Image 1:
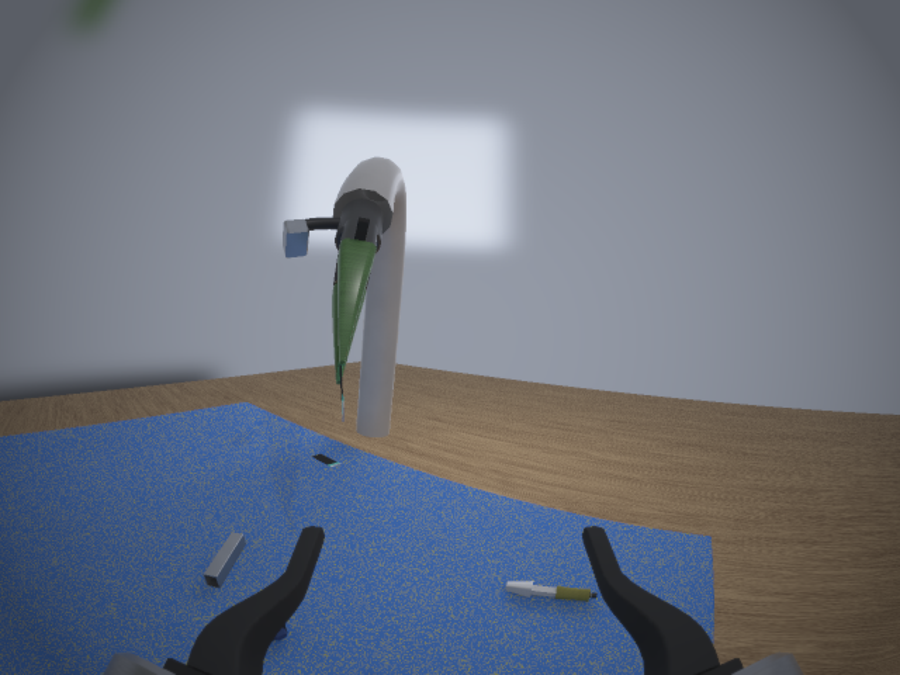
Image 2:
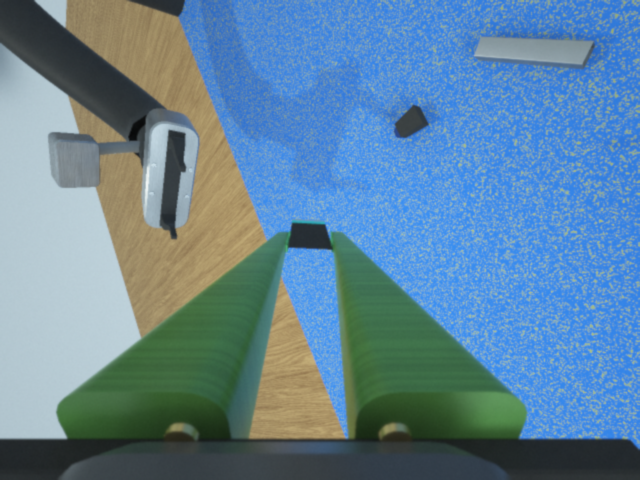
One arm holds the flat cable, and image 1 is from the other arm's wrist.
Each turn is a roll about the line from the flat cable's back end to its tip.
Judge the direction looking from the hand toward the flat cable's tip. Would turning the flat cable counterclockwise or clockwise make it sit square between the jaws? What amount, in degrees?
Counterclockwise, 4°

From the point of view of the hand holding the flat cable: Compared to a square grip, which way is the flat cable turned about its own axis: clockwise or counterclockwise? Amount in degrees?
Clockwise, 4°

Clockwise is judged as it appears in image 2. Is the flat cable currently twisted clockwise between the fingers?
Yes
